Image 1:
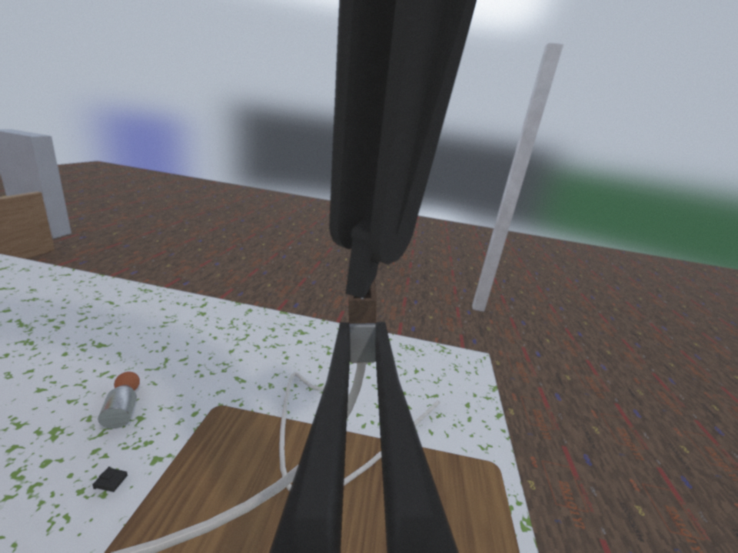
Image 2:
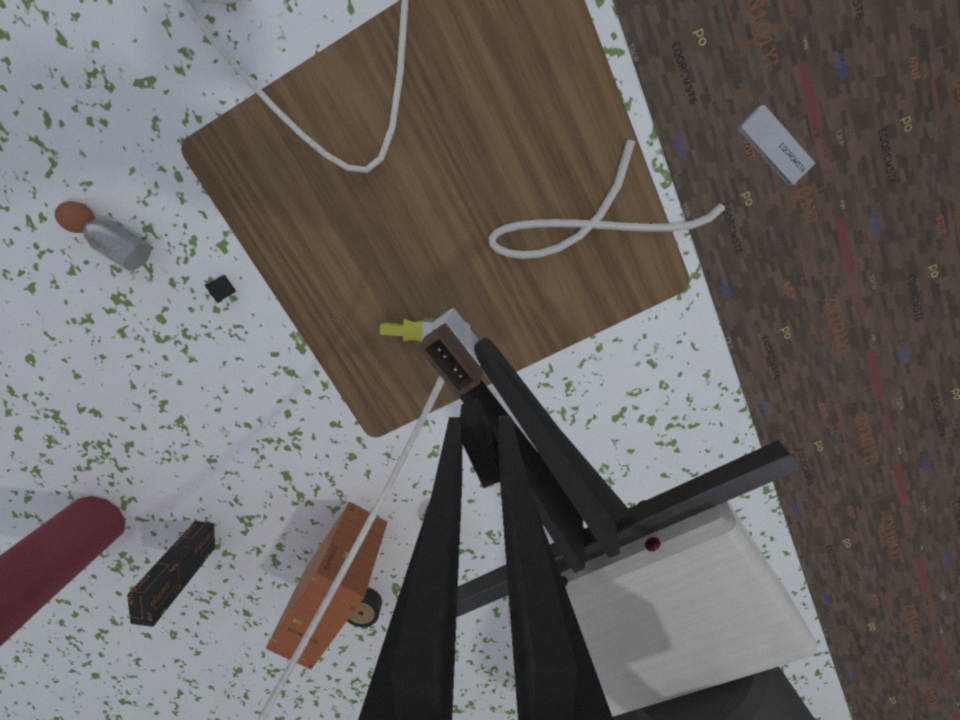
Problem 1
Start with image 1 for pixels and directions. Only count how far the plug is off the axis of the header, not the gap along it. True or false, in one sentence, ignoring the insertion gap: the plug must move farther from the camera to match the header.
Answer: True, it must move farther from the camera.
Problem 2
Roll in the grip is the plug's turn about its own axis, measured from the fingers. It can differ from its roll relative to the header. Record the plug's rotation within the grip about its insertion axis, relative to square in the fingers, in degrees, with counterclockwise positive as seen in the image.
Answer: +21°
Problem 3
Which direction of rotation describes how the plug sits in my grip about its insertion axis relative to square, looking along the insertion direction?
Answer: Counterclockwise
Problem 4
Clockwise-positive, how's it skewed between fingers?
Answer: -21°
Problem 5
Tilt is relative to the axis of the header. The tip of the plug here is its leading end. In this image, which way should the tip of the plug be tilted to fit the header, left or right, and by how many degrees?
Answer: Right, 8 degrees
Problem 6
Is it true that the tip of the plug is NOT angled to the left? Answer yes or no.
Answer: no
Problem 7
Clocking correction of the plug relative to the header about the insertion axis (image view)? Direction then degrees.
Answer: CCW 14 deg
